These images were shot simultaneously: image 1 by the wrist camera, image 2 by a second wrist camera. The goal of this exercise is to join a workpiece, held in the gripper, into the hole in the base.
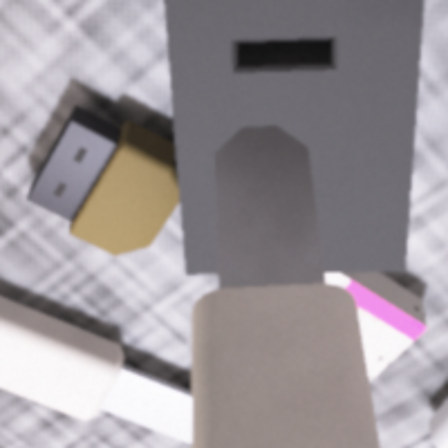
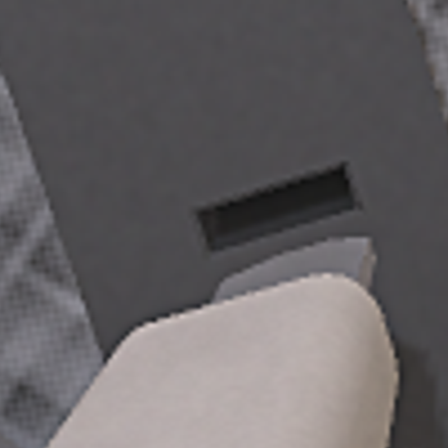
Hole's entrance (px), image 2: (276, 211)
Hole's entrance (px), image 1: (284, 54)
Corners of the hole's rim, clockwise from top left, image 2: (196, 214), (344, 167), (357, 209), (210, 255)
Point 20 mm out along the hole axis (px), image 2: (271, 252)
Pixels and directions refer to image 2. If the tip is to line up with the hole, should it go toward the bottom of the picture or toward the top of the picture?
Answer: Down
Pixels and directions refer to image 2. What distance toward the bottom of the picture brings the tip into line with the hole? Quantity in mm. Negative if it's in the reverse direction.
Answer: 1.7
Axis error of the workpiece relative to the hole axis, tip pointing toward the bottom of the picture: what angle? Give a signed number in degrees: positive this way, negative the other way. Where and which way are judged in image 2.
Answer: 2
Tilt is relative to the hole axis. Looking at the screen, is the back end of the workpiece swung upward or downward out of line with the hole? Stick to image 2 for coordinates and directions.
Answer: upward
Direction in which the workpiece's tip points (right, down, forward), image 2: [0.24, -0.18, 0.95]
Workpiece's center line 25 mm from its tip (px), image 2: (282, 308)
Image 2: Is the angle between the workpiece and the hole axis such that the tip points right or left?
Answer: Right
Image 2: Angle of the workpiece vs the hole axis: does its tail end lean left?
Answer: Yes
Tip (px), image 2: (306, 252)
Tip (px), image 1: (259, 129)
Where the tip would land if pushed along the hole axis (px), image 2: (310, 198)
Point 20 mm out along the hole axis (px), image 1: (284, 107)
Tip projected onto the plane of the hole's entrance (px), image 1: (261, 57)
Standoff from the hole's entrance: 26.8 mm
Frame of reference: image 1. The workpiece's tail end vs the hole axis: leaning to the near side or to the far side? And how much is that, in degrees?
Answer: 3° to the far side
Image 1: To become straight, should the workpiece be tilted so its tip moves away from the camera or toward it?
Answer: It should be tilted so its tip moves away from the camera.
